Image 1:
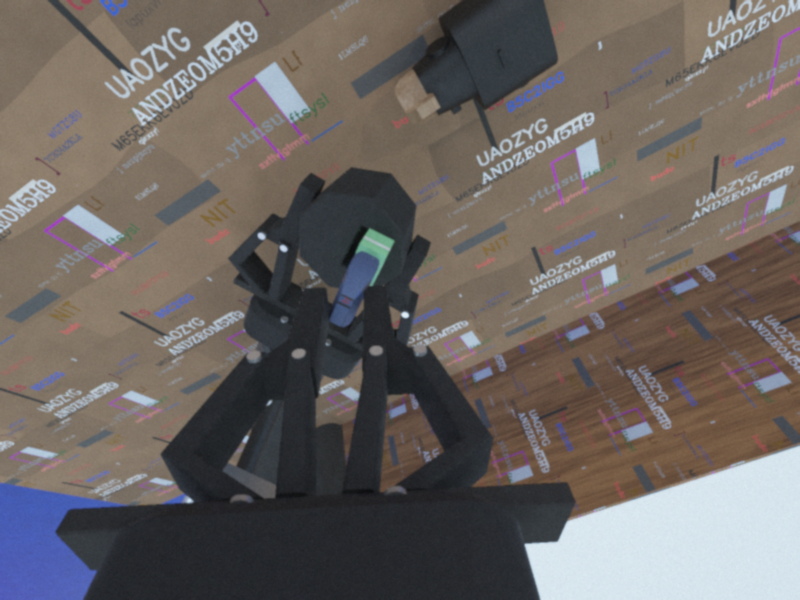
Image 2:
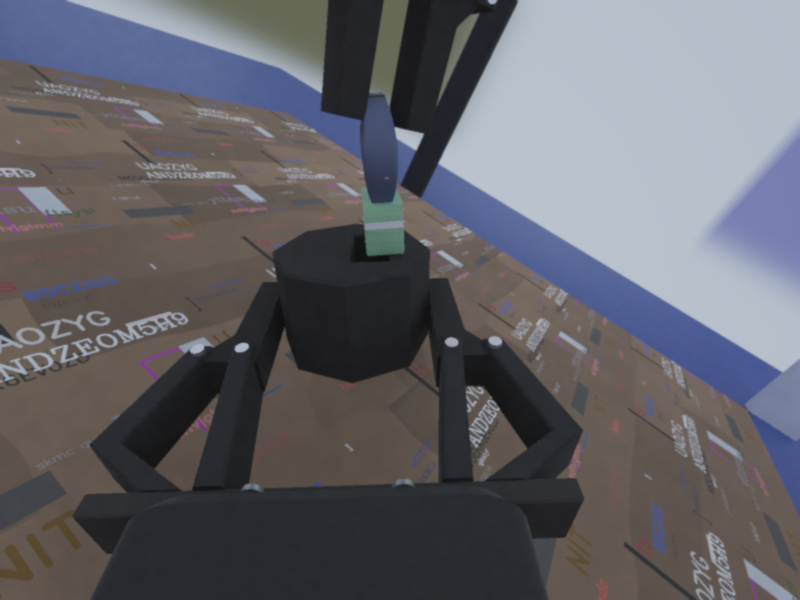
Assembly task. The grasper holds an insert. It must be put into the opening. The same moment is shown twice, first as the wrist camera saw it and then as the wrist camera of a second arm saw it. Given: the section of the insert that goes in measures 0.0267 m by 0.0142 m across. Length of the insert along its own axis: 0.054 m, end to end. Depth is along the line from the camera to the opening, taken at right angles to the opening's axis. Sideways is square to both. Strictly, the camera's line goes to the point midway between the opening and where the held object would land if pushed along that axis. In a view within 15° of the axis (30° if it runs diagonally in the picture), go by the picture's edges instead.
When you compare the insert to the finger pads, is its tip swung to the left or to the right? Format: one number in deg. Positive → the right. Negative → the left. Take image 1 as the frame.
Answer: 15

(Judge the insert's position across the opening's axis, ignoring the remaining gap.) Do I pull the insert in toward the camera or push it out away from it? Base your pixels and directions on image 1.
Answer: Push it out away from the camera, 2.8 mm.

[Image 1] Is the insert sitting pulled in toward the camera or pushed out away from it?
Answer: Pulled in toward the camera, 2.8 mm.

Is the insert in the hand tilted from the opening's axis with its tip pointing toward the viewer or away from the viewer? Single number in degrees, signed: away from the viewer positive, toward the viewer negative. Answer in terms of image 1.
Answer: 0

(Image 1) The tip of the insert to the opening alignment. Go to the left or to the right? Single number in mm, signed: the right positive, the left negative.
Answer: -5.2

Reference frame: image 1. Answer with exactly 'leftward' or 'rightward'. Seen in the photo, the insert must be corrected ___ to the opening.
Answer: leftward

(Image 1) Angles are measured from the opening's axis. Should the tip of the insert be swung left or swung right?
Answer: It should be swung left.

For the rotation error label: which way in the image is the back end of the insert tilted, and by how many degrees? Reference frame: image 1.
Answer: Left, 2°

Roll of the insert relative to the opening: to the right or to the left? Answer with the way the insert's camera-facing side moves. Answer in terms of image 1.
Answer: Left

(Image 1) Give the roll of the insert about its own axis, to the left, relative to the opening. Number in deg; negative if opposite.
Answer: 4

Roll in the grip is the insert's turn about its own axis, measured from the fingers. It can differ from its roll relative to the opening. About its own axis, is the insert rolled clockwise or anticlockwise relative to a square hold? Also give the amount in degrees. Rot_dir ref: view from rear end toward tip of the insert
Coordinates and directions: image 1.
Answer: Clockwise, 24°

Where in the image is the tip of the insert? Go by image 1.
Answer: [373, 253]

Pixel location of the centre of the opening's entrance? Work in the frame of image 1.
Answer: [362, 252]

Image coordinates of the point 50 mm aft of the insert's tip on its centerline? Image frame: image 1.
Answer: [343, 306]

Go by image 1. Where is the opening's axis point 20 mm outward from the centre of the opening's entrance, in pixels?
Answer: [352, 271]

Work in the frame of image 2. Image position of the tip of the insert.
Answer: [383, 242]

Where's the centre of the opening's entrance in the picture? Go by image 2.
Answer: [370, 247]

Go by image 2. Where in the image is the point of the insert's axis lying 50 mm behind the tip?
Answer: [375, 107]

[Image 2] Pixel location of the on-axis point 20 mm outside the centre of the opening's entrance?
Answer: [368, 197]

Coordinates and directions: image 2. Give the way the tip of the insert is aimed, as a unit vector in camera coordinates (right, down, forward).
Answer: [0.04, 0.88, 0.48]

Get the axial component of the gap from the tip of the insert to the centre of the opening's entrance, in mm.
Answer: 0.7 mm

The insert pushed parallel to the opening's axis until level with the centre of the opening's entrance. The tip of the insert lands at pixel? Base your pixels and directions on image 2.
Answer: [383, 244]

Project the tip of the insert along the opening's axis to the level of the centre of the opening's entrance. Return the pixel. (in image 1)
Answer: [373, 253]

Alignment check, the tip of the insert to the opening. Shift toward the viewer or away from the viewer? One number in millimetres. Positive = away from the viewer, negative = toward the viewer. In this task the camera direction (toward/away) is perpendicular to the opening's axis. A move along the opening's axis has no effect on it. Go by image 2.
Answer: -2.8

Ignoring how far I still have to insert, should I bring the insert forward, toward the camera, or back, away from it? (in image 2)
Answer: I should bring it forward.

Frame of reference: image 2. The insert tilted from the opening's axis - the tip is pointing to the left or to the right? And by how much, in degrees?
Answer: Right, 2°

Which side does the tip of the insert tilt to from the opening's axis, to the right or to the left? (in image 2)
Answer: Right
